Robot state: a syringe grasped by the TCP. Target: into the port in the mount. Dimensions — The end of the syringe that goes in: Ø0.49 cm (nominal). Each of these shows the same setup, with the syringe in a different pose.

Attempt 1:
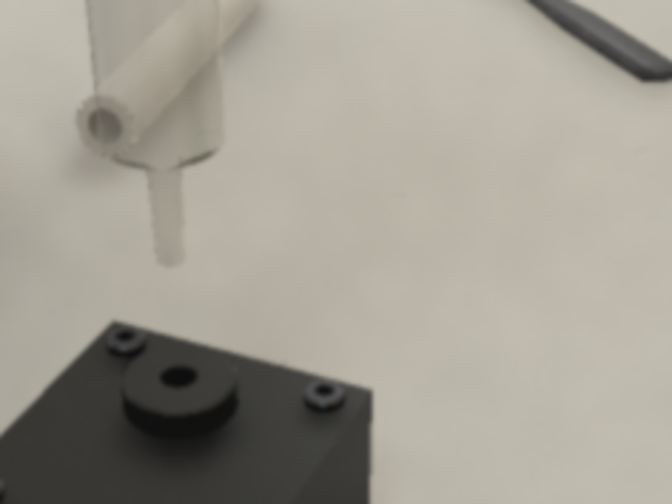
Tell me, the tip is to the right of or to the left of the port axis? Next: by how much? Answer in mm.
0.0 mm
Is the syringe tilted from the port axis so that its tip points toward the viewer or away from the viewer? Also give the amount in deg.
0°
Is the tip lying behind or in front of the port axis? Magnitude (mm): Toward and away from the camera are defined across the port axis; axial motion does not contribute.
0.0 mm
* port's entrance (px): x=178, y=376
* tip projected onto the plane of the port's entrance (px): x=178, y=376
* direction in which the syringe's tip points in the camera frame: [0.02, 0.76, 0.64]
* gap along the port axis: 20.0 mm

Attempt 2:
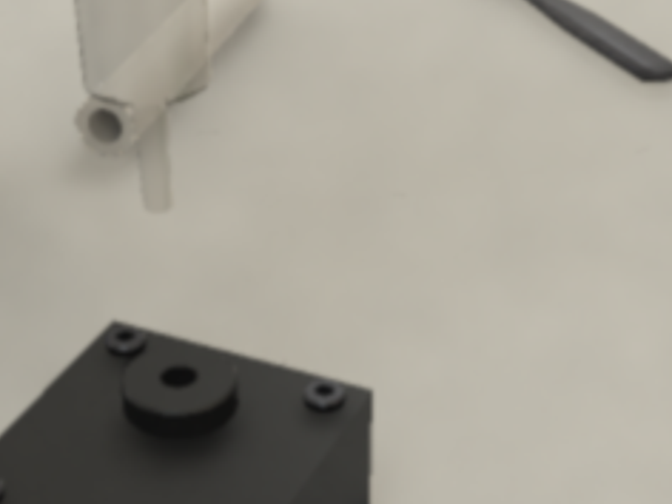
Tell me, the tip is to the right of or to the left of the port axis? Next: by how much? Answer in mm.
left, 1.2 mm
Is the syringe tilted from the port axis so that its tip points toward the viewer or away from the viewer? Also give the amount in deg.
toward, 1°
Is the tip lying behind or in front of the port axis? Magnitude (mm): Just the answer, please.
in front, 0.3 mm
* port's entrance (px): x=178, y=376
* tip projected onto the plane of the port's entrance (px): x=170, y=378
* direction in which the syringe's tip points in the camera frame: [0.02, 0.77, 0.64]
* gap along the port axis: 28.7 mm

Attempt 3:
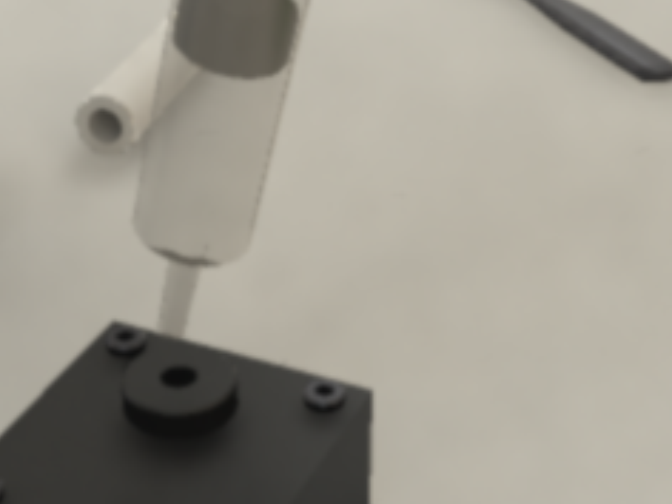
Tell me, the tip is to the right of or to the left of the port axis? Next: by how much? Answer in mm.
left, 0.7 mm
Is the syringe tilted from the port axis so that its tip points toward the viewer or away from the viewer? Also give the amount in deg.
away, 7°
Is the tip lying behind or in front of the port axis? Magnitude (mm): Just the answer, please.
behind, 1.0 mm
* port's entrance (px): x=178, y=376
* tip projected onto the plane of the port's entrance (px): x=173, y=373
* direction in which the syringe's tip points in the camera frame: [-0.21, 0.68, 0.70]
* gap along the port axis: 7.5 mm

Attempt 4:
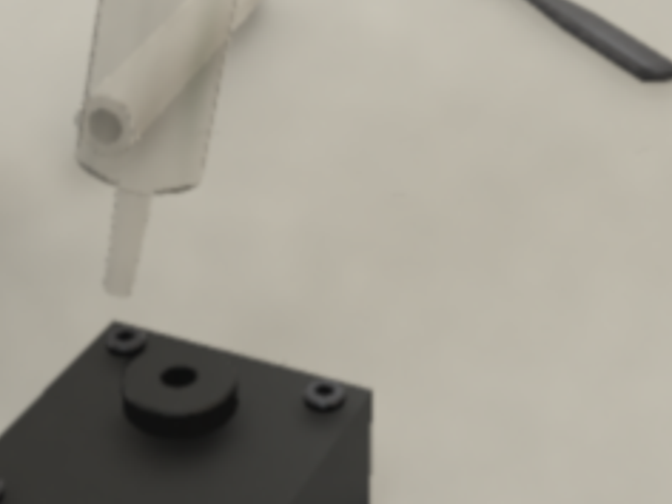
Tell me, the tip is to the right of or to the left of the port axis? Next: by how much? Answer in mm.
left, 7.5 mm
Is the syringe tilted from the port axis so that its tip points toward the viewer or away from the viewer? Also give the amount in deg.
toward, 4°
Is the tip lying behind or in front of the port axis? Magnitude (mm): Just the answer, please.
in front, 8.1 mm
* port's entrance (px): x=178, y=376
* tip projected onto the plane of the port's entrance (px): x=129, y=413
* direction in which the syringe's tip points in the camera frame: [-0.21, 0.80, 0.56]
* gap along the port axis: 20.8 mm

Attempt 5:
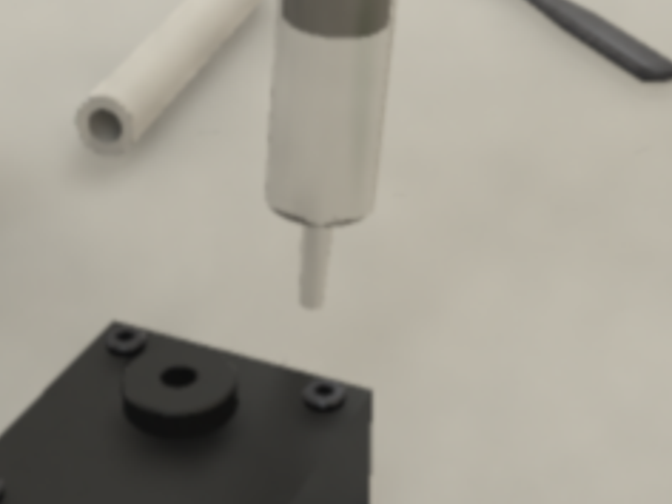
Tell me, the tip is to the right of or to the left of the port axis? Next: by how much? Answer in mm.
right, 20.3 mm
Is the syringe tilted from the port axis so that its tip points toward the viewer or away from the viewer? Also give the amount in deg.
0°
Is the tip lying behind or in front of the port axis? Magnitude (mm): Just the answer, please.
behind, 18.0 mm
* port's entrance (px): x=178, y=376
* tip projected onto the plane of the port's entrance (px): x=310, y=304
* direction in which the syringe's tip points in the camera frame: [-0.06, 0.76, 0.64]
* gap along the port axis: 0.3 mm

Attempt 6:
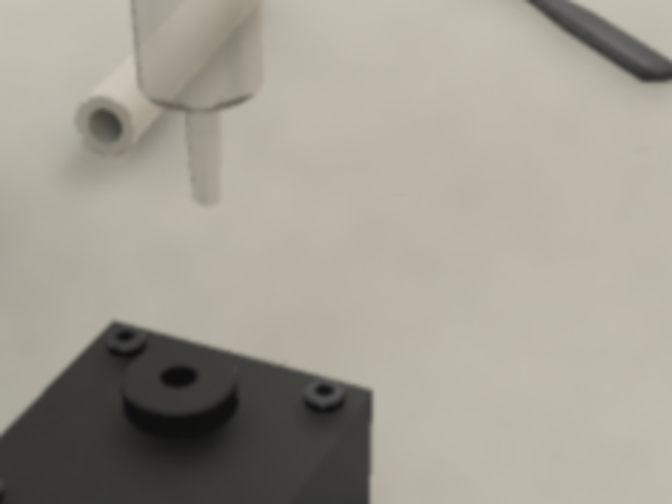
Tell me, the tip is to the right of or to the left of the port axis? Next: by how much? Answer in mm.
right, 5.5 mm
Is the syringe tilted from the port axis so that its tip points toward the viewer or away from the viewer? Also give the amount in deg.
away, 4°
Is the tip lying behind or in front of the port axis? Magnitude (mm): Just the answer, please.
behind, 4.2 mm
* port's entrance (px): x=178, y=376
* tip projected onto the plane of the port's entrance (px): x=215, y=358
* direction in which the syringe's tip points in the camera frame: [0.01, 0.71, 0.70]
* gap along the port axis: 26.9 mm
